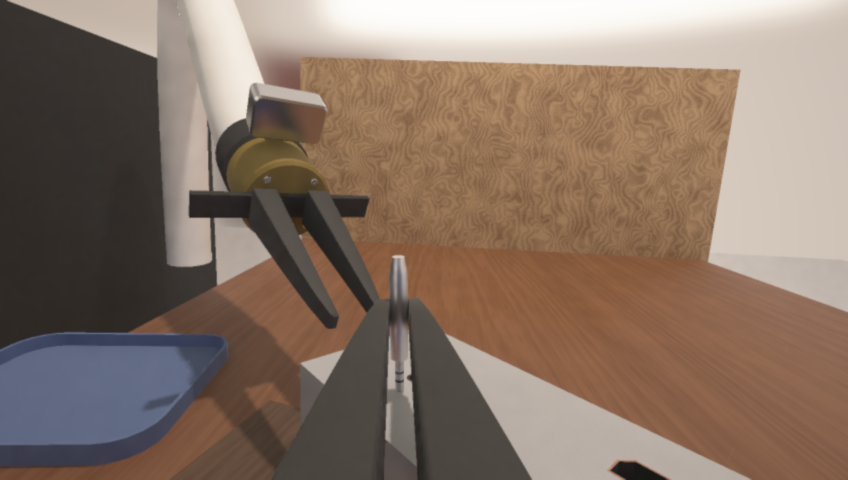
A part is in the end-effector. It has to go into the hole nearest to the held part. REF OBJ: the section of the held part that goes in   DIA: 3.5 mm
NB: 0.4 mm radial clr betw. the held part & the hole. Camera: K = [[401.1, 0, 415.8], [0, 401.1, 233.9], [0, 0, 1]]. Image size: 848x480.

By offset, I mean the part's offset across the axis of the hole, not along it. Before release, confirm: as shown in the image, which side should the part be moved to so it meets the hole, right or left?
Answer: Right
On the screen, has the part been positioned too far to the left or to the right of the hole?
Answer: It has been positioned too far to the left.
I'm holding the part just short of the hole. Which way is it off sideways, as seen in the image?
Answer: Left.
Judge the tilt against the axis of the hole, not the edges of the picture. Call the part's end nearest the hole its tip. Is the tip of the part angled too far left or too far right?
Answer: Too far right
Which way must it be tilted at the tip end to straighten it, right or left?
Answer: left
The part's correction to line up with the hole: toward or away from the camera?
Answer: Away
